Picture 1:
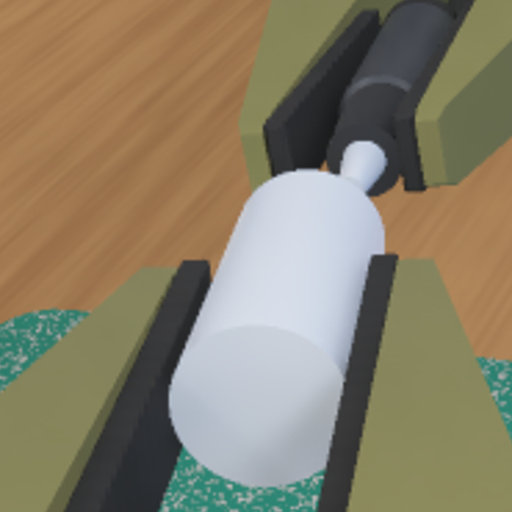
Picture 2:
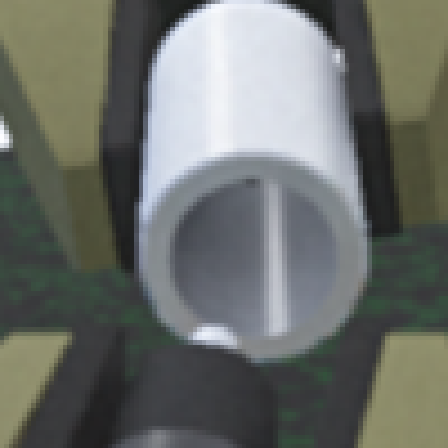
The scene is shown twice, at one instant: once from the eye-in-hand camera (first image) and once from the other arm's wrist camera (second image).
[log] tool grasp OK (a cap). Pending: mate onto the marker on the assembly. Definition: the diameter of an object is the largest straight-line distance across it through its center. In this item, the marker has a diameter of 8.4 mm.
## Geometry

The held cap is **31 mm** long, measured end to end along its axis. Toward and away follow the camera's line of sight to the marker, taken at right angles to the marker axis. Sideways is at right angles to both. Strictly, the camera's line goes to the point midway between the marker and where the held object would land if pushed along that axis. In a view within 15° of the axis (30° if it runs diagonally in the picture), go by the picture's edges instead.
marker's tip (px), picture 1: (350, 190)
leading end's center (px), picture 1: (311, 238)
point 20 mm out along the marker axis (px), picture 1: (310, 275)
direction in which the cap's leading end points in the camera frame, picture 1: [-0.01, -0.41, 0.91]
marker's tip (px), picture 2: (213, 348)
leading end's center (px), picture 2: (254, 259)
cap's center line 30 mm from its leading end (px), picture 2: (248, 99)
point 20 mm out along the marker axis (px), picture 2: (240, 215)
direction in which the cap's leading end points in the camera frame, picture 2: [0.14, 0.39, -0.91]
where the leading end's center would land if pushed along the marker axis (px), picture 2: (239, 343)
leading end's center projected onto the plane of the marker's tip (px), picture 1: (336, 189)

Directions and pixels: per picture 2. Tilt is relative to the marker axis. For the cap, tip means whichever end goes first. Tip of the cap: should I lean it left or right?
Left.

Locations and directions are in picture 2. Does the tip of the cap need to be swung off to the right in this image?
No.

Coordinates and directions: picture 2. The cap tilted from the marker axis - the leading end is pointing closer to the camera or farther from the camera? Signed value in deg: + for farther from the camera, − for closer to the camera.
-1

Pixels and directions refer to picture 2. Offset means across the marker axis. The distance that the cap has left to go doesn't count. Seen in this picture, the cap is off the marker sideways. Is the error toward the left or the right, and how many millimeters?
Toward the right, 1 mm

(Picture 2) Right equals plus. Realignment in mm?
-1 mm

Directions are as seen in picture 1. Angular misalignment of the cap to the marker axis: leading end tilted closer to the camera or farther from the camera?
farther

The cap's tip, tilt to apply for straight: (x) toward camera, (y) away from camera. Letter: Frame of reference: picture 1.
x
